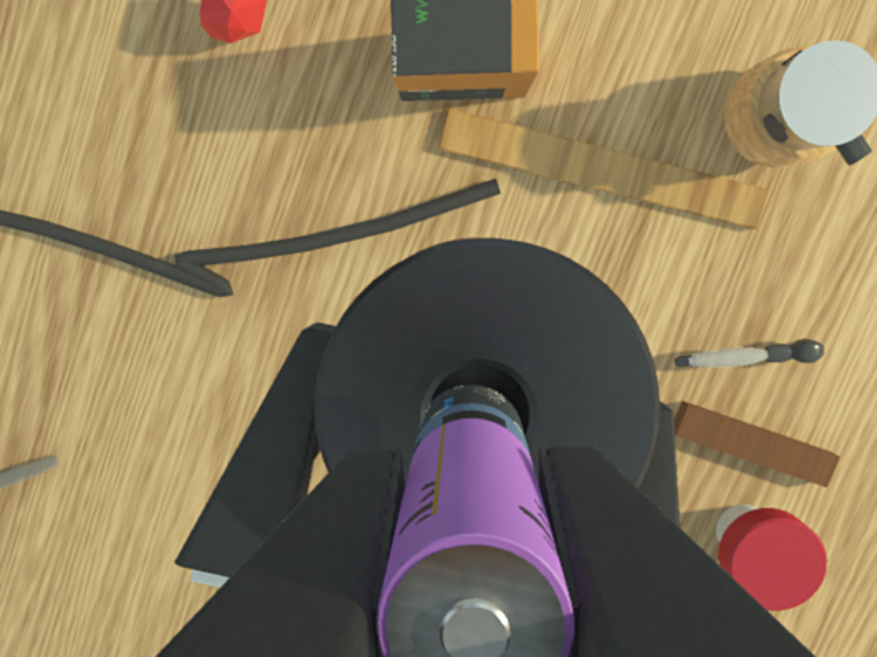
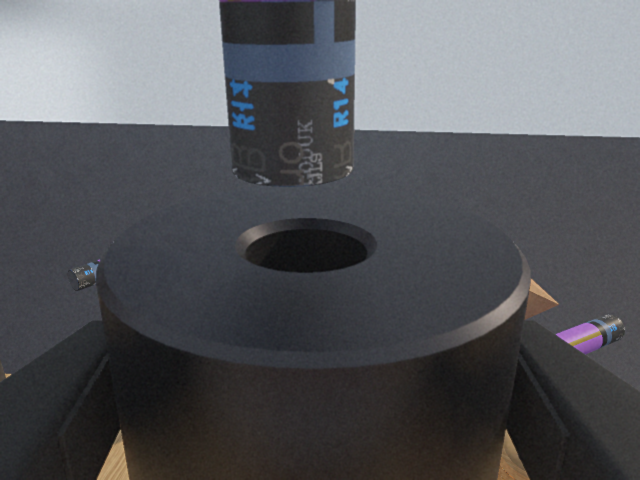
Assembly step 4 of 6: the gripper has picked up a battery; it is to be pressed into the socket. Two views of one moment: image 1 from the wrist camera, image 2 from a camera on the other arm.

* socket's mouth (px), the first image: [479, 416]
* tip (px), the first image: [470, 435]
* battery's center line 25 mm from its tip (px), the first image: [471, 483]
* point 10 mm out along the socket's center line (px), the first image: [481, 430]
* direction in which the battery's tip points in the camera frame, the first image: [0.05, -0.15, 0.99]
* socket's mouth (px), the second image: [306, 242]
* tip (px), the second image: [293, 169]
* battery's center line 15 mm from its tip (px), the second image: [289, 65]
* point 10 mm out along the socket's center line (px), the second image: [305, 182]
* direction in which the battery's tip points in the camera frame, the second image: [0.02, 0.91, 0.40]
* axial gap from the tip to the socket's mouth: 12.1 mm
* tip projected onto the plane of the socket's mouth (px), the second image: [294, 244]
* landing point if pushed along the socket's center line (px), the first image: [468, 418]
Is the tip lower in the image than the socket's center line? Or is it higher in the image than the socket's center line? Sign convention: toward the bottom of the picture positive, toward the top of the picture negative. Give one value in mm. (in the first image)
0.4
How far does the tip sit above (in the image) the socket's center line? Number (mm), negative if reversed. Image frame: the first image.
-0.4
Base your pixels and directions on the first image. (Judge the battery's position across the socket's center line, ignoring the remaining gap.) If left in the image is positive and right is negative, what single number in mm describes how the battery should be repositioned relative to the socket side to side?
-2.0 mm
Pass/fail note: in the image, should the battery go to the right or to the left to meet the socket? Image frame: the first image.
To the right
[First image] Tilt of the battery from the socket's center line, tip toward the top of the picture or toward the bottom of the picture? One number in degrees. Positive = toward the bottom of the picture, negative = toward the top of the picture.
-1
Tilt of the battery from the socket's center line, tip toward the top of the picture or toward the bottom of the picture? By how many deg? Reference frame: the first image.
1° up
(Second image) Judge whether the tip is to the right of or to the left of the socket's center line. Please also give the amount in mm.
1.9 mm left
